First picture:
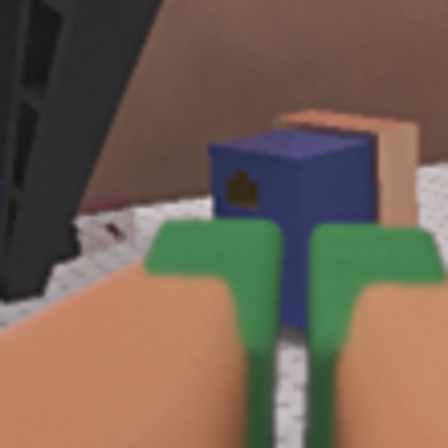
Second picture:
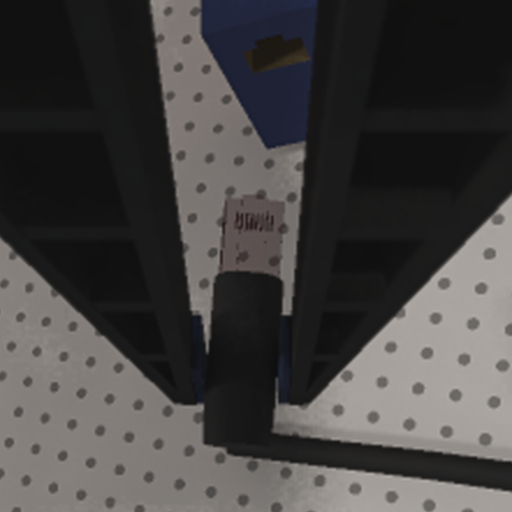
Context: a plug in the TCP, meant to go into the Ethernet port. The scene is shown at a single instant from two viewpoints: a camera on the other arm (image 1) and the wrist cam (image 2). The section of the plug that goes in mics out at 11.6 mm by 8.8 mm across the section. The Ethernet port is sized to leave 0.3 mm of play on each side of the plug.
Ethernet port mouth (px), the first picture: (242, 192)
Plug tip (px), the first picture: (124, 215)
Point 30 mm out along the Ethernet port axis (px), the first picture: (146, 216)
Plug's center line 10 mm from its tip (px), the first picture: (87, 226)
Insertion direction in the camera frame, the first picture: [0.72, -0.21, 0.66]
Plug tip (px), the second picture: (255, 205)
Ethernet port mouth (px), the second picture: (276, 55)
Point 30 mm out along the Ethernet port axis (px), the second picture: (283, 190)
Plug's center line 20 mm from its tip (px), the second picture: (247, 304)
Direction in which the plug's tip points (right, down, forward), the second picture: [0.07, -0.99, 0.10]
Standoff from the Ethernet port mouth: 31.7 mm
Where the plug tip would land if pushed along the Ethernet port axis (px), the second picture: (248, 64)
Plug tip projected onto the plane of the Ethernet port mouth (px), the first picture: (226, 191)
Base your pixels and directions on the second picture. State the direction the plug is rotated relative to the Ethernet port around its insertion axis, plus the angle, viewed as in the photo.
clockwise, 19°
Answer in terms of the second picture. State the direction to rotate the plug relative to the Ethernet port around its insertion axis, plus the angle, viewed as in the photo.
counterclockwise, 19°
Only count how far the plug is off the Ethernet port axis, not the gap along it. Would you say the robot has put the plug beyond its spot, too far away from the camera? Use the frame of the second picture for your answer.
Yes
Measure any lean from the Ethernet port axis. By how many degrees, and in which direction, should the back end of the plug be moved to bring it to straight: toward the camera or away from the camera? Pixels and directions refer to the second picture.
7°, toward the camera
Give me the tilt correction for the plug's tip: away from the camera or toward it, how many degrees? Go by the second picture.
Away from the camera, 7°
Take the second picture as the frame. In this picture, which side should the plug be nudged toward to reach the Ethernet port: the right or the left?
It should be nudged toward the right.
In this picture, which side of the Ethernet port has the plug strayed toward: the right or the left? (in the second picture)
It has strayed toward the left.
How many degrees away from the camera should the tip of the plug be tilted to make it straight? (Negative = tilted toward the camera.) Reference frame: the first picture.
10°
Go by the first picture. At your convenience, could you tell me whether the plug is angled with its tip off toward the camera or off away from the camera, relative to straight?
Toward
